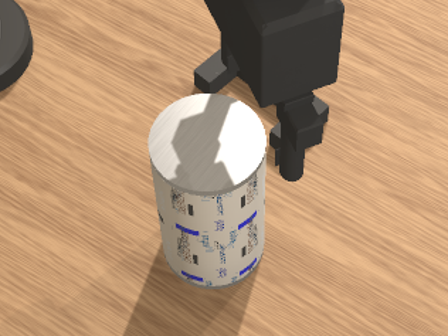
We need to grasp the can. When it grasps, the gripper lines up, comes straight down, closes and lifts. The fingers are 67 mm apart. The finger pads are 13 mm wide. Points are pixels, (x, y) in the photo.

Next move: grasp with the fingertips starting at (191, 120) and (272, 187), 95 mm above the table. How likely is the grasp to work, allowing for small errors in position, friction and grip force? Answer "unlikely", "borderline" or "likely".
borderline
